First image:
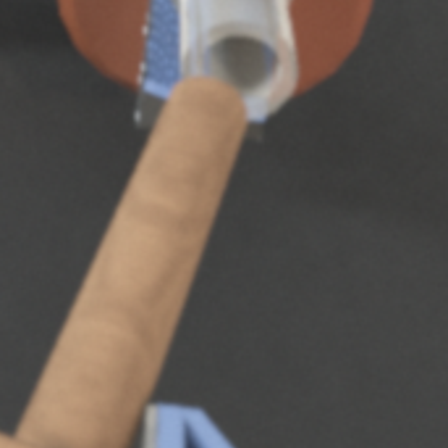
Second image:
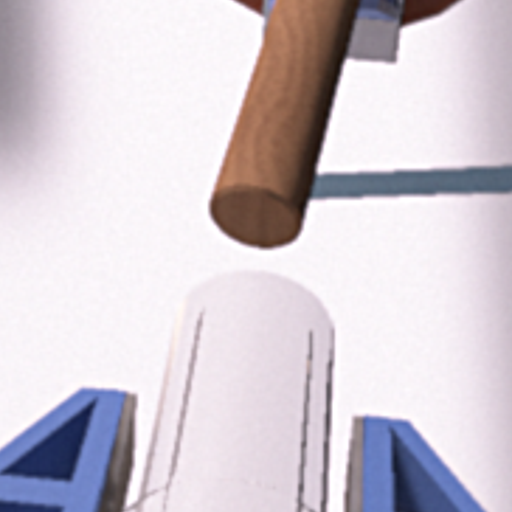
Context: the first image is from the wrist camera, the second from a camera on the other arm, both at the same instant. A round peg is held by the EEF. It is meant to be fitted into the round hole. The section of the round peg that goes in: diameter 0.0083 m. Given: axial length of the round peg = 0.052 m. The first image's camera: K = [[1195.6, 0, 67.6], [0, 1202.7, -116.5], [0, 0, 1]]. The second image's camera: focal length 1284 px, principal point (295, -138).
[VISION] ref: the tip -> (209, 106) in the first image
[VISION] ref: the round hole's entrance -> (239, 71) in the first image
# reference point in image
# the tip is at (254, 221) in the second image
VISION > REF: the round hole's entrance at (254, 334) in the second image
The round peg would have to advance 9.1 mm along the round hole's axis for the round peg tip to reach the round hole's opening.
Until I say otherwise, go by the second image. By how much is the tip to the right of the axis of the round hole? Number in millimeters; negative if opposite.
-1.2
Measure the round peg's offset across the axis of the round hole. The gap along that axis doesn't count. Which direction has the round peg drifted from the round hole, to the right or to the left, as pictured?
It has drifted to the left.
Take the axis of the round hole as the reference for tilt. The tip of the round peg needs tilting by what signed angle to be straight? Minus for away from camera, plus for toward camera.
+16°
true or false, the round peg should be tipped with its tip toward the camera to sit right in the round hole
true
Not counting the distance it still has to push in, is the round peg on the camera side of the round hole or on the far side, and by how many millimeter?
On the camera side, 3.6 mm.
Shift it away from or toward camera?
Away
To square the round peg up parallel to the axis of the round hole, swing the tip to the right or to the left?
right
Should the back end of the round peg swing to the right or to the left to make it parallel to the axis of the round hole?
left
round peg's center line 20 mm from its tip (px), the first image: (152, 246)
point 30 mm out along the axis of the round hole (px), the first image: (256, 255)
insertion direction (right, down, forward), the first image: [0.08, -0.38, 0.92]
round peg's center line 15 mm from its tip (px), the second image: (292, 91)
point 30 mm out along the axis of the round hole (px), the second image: (280, 119)
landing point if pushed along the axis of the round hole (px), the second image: (243, 296)
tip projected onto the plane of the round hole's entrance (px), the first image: (207, 60)
